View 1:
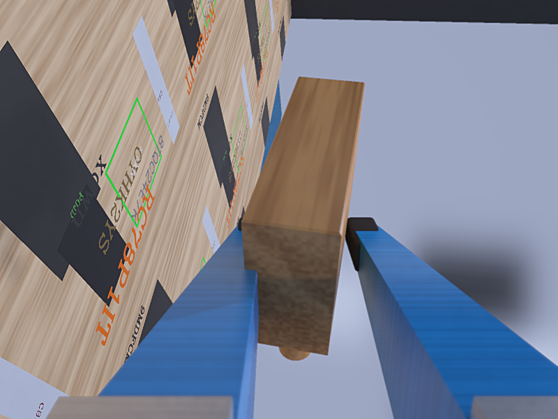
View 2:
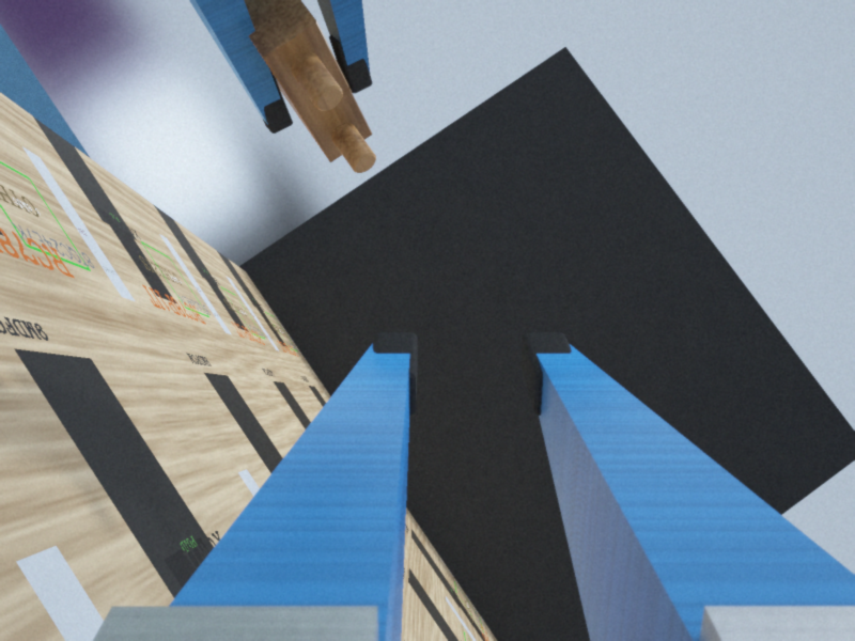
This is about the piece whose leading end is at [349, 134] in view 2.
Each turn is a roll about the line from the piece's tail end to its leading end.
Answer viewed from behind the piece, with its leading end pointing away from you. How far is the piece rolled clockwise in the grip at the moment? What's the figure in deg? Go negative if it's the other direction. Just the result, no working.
12

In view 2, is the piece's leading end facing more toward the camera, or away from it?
Toward
